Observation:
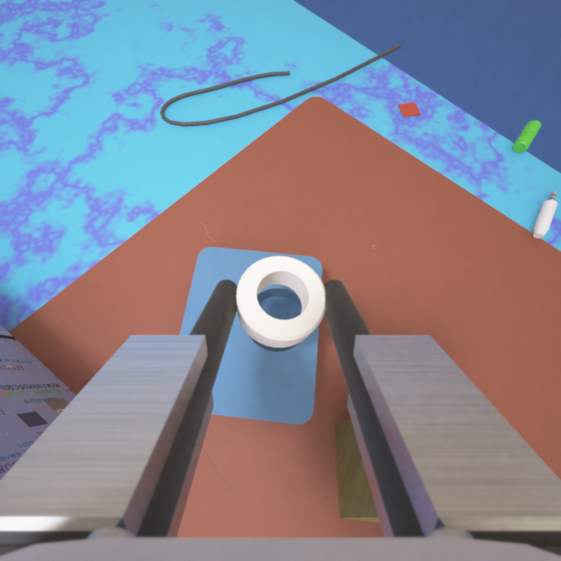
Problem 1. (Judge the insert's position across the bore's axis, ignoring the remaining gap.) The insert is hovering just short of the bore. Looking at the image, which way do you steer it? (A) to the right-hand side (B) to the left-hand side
B

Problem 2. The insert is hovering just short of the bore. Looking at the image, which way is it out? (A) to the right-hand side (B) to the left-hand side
A

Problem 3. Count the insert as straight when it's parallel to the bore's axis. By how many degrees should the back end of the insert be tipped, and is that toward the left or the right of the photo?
8°, toward the left.

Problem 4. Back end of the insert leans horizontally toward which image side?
Right

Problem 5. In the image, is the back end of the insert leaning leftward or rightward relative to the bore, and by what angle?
Rightward, 8°

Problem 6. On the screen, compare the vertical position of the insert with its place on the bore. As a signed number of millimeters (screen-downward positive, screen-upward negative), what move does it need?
-2 mm

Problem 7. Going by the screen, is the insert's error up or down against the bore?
The error is down on the screen.

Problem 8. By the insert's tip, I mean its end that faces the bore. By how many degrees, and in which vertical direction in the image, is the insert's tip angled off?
6° down

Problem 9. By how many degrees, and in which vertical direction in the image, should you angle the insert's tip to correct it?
6° up

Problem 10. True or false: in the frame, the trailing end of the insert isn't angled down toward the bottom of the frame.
True
